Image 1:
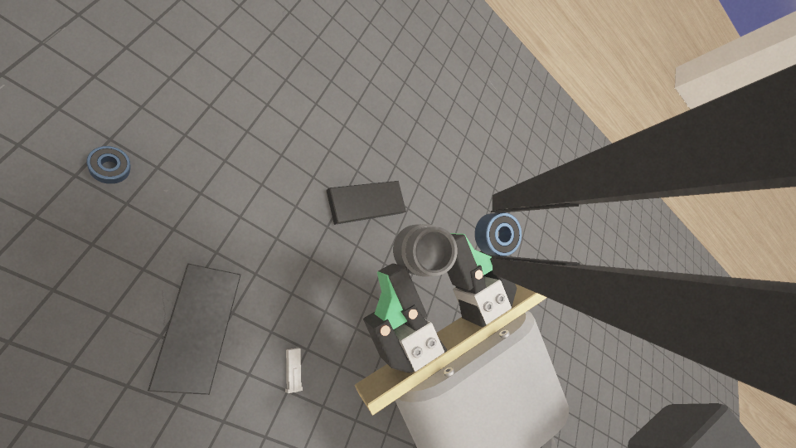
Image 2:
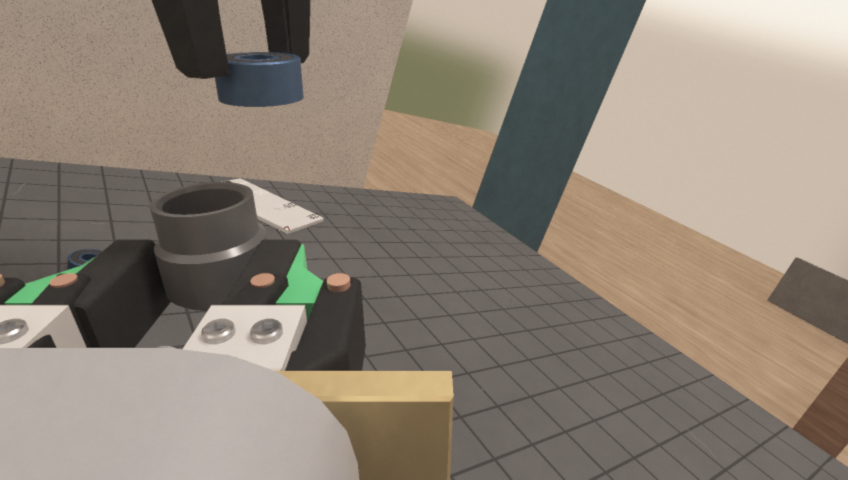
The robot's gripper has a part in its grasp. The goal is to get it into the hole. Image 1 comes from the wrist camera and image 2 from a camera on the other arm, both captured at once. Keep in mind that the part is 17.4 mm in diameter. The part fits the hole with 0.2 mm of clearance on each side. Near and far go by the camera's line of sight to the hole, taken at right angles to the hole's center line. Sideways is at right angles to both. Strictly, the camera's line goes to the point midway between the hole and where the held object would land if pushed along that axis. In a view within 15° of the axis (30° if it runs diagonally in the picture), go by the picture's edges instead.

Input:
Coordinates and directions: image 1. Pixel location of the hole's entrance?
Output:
[435, 251]
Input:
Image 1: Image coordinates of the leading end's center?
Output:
[492, 234]
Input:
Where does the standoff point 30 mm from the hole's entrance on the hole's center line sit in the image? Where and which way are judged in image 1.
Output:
[469, 254]
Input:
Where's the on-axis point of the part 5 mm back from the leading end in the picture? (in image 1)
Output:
[499, 234]
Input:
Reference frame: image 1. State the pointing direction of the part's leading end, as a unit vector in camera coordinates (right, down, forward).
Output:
[-0.39, 0.02, 0.92]
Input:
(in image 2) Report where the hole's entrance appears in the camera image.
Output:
[203, 197]
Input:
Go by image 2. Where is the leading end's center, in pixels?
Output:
[262, 97]
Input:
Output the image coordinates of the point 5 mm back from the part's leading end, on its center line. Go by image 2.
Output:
[258, 73]
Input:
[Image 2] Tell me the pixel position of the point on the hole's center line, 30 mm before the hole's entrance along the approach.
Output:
[172, 61]
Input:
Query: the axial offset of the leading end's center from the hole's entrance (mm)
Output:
22.7 mm
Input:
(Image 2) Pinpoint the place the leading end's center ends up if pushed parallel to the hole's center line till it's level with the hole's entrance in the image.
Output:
[276, 197]
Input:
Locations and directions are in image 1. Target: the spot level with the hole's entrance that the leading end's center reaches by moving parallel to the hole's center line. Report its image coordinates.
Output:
[464, 234]
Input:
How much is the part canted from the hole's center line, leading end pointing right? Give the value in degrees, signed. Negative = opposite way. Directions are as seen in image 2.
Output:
-1
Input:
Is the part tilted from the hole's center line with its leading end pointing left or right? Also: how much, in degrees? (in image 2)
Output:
left, 1 degree
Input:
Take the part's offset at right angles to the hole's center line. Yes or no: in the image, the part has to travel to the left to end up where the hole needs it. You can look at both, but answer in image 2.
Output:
Yes
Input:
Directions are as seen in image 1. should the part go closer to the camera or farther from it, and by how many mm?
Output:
closer to the camera, 14.8 mm
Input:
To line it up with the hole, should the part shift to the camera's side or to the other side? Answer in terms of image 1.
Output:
the camera's side
